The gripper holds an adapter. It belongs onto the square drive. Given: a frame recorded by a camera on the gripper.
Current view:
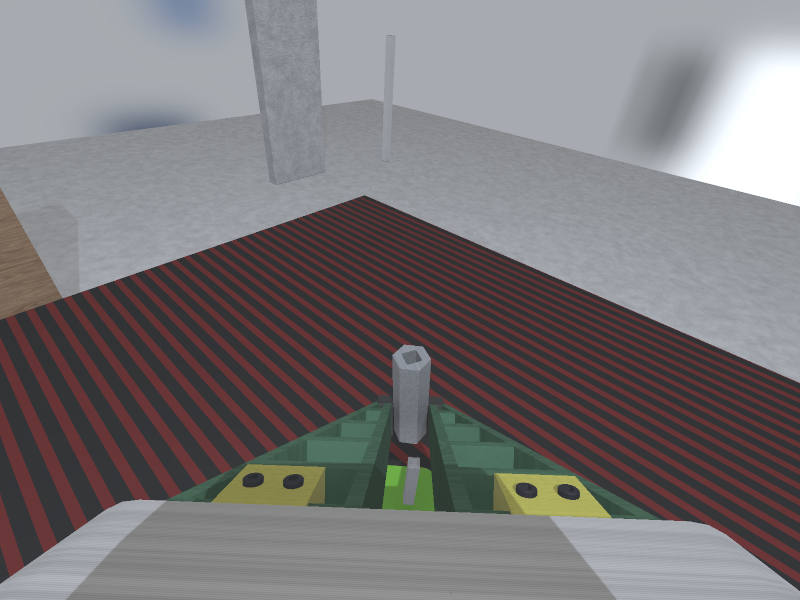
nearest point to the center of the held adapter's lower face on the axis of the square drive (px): [419, 428]
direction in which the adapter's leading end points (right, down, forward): [0.00, 0.80, 0.60]
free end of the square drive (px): [414, 461]

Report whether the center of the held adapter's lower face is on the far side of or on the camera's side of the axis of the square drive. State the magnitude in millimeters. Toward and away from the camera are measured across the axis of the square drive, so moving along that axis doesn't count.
2.5 mm to the camera's side

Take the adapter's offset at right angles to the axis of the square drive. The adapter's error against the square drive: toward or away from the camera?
Toward
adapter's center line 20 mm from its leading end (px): [410, 403]
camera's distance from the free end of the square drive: 22.3 cm
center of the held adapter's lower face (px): [409, 430]

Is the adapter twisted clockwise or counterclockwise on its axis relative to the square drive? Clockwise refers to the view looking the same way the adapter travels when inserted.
counterclockwise

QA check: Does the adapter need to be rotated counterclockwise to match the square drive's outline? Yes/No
No
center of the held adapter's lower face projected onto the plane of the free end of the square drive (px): [405, 464]

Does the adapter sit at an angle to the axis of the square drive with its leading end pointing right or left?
right

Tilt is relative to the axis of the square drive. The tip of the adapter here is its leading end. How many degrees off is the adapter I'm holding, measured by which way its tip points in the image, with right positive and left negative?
4°
